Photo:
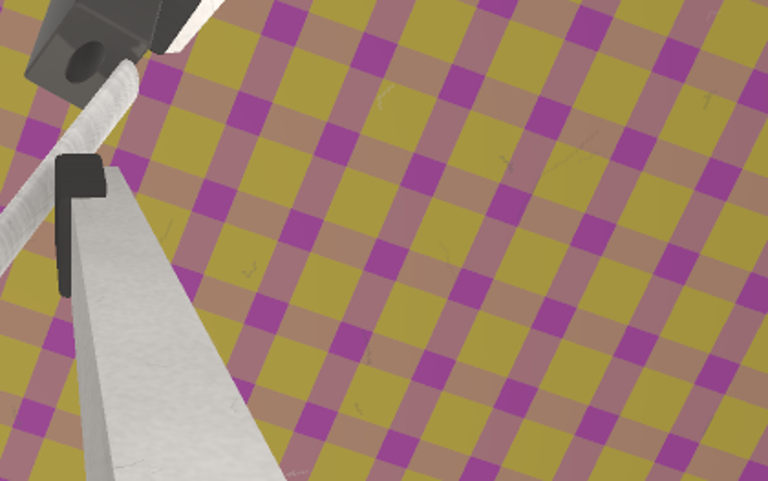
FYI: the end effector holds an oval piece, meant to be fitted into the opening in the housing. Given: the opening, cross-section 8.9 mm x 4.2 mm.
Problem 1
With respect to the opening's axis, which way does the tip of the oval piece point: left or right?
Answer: right
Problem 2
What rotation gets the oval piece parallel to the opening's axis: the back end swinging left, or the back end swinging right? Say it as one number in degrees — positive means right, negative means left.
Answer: 17
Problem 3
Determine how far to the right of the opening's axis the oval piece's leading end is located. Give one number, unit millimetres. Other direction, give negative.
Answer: 6.4
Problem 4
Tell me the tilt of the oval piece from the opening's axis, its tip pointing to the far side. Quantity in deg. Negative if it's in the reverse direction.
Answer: -6
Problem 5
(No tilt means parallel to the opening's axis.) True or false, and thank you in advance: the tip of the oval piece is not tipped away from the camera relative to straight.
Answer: True
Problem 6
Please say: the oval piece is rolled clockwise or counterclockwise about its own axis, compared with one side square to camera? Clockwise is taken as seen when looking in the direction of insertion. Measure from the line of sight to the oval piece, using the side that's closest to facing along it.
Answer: counterclockwise
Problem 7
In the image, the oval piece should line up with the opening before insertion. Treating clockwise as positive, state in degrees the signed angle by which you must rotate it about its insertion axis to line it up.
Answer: +27°
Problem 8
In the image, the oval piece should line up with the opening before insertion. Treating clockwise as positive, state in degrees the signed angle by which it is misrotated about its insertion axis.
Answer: -27°
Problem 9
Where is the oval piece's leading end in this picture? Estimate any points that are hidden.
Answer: (127, 82)
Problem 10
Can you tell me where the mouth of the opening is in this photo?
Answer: (84, 62)
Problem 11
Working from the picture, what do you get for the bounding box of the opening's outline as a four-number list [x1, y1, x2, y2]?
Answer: [65, 41, 105, 83]
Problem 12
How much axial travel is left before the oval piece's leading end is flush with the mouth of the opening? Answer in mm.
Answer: 1.1 mm
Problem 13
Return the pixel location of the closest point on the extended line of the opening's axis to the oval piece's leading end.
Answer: (83, 67)
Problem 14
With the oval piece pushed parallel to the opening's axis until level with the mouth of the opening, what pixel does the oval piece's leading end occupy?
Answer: (128, 77)
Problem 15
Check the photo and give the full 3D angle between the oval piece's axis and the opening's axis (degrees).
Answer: 18°
